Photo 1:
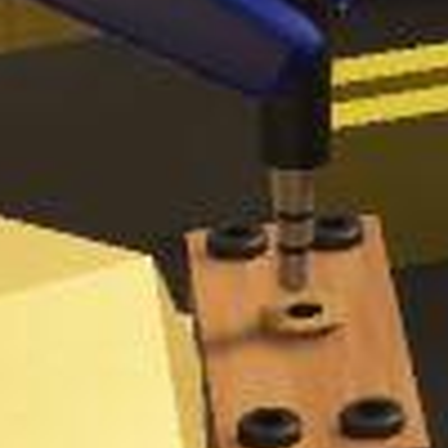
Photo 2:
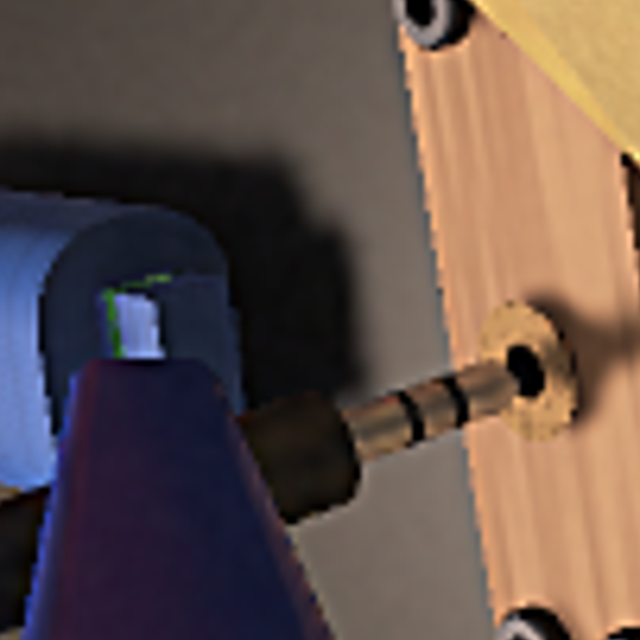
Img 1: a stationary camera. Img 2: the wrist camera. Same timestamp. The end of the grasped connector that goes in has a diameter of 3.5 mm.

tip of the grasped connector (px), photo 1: (292, 288)
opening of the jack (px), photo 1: (304, 310)
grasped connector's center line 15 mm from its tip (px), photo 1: (294, 148)
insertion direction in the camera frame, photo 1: [0.01, 0.94, 0.33]
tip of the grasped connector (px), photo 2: (504, 381)
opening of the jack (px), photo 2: (525, 372)
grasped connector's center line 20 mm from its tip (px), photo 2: (245, 477)
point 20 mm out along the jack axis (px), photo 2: (279, 450)
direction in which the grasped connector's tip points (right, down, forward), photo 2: [0.87, -0.26, 0.42]
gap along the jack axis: 3 mm
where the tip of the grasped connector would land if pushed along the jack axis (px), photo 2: (535, 371)
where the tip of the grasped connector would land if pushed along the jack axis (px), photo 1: (294, 311)

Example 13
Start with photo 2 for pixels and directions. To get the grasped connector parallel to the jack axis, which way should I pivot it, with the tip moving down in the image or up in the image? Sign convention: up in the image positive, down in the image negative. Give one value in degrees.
-2

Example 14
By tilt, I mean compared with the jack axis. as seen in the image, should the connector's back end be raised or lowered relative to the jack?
it should be raised.

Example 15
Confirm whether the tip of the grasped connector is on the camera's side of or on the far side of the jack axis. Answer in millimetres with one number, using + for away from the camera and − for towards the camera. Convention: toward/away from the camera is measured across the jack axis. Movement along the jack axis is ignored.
-1

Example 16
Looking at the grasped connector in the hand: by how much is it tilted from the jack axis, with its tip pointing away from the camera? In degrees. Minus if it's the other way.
-5

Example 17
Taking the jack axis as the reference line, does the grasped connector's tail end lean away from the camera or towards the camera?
away
